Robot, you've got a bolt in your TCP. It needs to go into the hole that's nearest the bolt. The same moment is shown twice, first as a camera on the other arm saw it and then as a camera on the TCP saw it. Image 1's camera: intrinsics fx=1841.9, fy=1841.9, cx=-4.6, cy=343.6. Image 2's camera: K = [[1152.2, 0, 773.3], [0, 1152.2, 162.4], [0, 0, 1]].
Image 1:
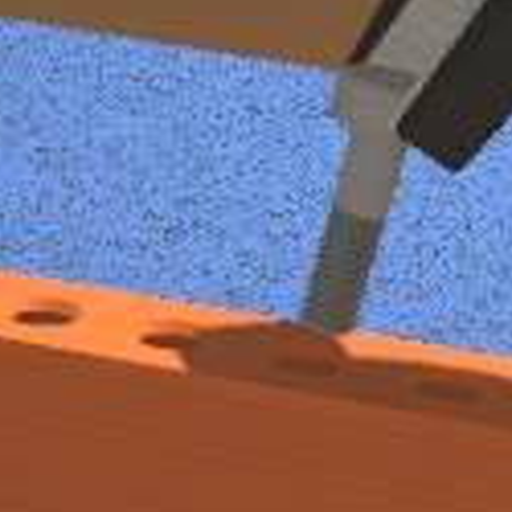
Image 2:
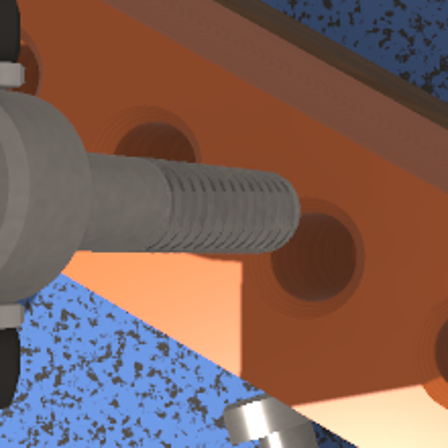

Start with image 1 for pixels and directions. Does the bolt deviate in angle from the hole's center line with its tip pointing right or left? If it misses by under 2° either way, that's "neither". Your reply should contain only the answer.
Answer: left

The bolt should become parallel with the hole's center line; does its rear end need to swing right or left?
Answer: left

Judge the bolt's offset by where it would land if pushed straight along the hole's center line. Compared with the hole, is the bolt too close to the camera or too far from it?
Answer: Too close

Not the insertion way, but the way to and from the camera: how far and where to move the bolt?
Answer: 4.3 mm farther from the camera
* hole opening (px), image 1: (307, 358)
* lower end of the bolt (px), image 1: (326, 323)
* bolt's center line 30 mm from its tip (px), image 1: (386, 116)
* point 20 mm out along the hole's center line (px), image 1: (323, 223)
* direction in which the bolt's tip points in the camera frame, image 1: [-0.19, 0.90, 0.39]
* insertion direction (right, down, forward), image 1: [-0.05, 0.93, 0.37]
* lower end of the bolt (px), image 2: (266, 212)
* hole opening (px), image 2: (306, 257)
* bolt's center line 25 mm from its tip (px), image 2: (49, 199)
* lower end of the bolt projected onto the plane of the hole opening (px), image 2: (302, 211)
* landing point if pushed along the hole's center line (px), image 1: (320, 371)

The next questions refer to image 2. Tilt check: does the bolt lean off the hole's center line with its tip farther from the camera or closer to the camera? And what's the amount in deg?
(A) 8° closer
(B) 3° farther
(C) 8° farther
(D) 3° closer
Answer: A

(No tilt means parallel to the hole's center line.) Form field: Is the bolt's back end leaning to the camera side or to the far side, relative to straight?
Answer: The back end leans 8° to the far side.

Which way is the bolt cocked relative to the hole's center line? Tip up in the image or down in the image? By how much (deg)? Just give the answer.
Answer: down, 3°

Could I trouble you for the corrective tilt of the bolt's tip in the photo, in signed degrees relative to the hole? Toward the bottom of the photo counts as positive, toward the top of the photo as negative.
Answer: -3°
